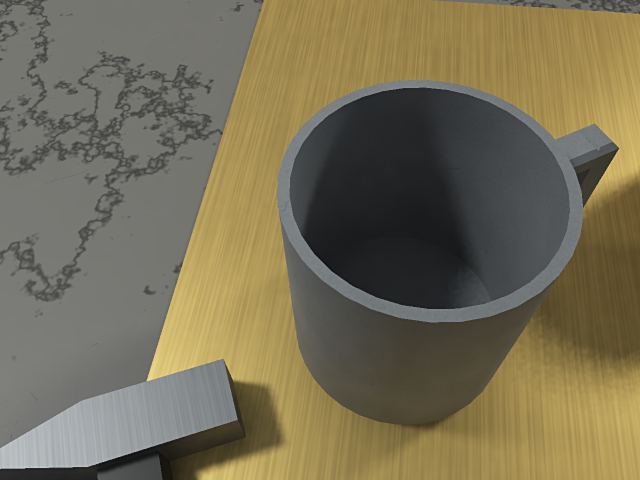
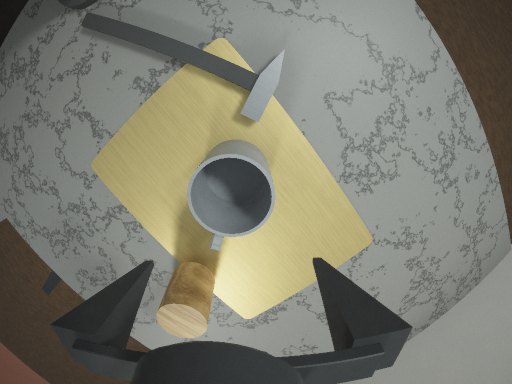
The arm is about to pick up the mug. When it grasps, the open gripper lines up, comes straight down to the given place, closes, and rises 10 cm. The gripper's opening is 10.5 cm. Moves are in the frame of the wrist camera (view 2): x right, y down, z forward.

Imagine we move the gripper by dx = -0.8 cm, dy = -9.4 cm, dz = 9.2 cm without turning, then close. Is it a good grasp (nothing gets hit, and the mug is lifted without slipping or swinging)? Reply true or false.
false

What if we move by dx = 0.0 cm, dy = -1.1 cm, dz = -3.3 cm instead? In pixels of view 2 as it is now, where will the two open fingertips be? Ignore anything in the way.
[131, 257] and [326, 254]

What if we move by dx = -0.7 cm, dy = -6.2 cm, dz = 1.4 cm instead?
[150, 171] and [299, 165]

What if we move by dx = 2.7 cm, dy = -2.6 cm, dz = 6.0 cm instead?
[207, 217] and [328, 212]

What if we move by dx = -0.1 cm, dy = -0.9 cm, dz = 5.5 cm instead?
[175, 235] and [298, 232]

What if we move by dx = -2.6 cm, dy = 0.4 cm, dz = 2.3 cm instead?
[135, 257] and [270, 257]

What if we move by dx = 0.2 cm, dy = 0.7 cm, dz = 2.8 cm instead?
[169, 262] and [306, 259]

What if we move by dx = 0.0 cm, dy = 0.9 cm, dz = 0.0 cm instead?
[154, 275] and [311, 272]

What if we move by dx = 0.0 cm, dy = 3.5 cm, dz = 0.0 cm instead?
[158, 309] and [310, 308]
